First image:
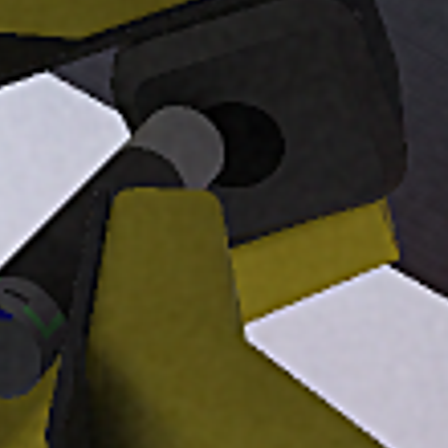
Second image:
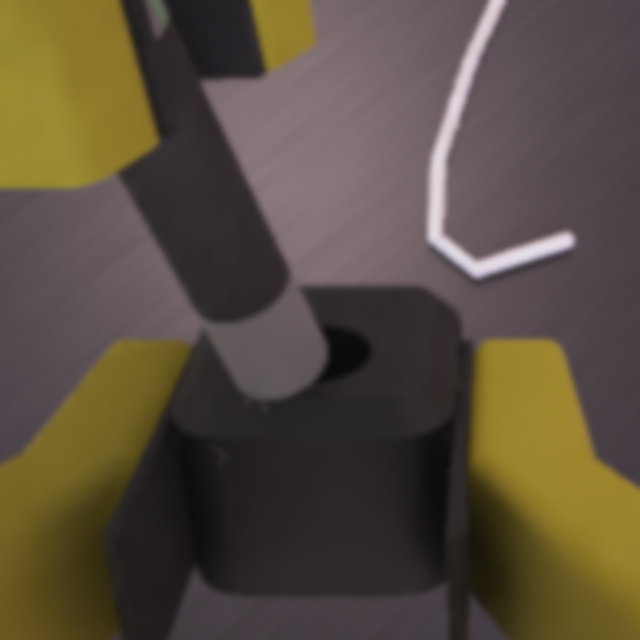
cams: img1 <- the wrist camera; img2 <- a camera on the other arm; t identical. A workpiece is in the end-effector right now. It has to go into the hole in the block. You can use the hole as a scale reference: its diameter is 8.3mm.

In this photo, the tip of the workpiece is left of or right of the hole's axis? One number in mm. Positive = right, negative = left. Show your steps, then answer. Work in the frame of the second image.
Tip at (280, 362), hole at (316, 353)
Gap along the axis ≈ 1.4 mm
Pushed straight in, it lands at (282, 378)
Its miss has a component of 36.7 px left
Scale that way ≈ 13.7 px/mm
Offset = 36.7 / 13.7 = 2.7 mm
Final answer: -2.7
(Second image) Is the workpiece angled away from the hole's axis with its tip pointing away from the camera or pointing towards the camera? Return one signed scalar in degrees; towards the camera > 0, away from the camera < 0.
-13
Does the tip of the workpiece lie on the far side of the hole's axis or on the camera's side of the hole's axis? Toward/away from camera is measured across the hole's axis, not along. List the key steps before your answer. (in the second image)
The second image: tip at (280, 362), hole at (316, 353)
The first image: tip at (183, 146), hole at (233, 145)
Let g be the gap along the axis, d the offset away from the second image's camera, and s the offset to the right in the second image
s ≈ -2.7 mm
In the second image it looks -0.4 mm out along the axis: 0.86 g + 0.52 d + 0.01 s = -0.4
In the first image it looks -4.0 mm across the axis (right is positive): 0.83 d + 0.56 s = -4.0
Solving: g = 1.4 mm, d = -3.0 mm
Final answer: Camera's side
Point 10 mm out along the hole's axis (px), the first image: (229, 216)
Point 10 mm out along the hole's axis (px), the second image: (305, 233)
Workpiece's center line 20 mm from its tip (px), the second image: (169, 148)
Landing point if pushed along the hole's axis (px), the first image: (184, 137)
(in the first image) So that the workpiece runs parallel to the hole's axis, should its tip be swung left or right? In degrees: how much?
Left, 20°
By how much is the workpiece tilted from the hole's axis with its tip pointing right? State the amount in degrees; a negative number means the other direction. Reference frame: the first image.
20
